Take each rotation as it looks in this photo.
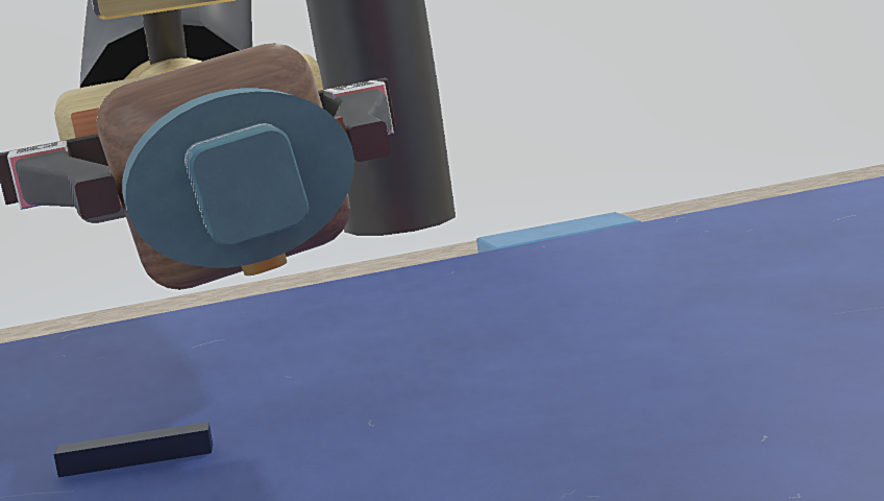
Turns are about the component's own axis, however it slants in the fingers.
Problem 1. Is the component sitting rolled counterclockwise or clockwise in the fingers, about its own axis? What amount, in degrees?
Counterclockwise, 6 deg
